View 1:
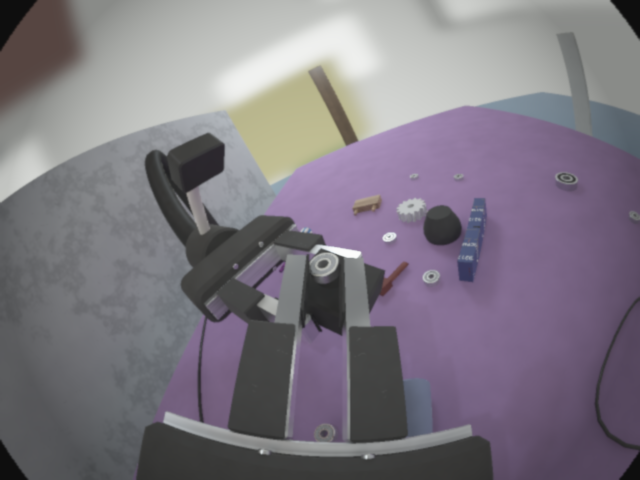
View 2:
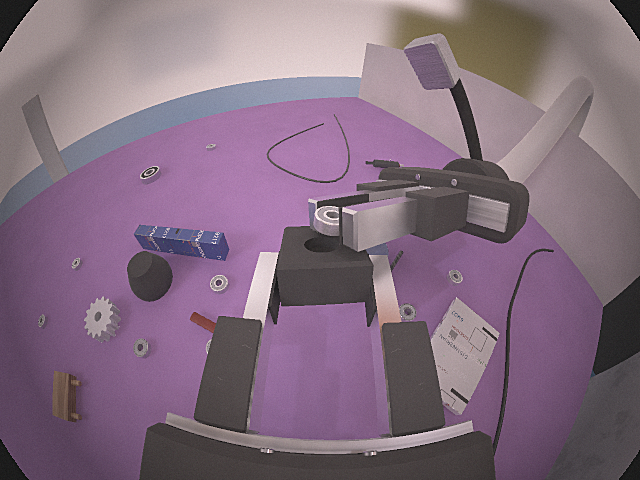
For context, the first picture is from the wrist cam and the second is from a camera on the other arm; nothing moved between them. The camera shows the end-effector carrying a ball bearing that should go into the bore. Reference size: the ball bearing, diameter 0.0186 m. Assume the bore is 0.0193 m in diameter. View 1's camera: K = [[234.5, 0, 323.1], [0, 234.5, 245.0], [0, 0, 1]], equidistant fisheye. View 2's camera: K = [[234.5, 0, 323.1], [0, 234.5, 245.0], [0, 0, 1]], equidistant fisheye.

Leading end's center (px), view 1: (326, 271)
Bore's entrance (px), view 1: (330, 276)
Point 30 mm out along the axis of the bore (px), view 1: (328, 241)
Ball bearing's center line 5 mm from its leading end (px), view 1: (323, 265)
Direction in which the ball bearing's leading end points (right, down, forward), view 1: [0.31, 0.72, 0.63]
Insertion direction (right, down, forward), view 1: [0.07, 0.74, 0.67]
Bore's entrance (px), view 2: (321, 244)
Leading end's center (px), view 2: (331, 225)
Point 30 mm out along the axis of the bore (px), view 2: (321, 189)
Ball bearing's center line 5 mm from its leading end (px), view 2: (332, 217)
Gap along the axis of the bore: 10.6 mm
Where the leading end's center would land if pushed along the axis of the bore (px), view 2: (330, 243)
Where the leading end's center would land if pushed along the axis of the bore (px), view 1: (327, 282)
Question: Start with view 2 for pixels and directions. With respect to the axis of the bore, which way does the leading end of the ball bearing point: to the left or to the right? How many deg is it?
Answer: 7° left
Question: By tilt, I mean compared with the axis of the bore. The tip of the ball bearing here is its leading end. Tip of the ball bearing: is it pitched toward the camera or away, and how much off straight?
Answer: Away, 12°
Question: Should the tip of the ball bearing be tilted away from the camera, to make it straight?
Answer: No
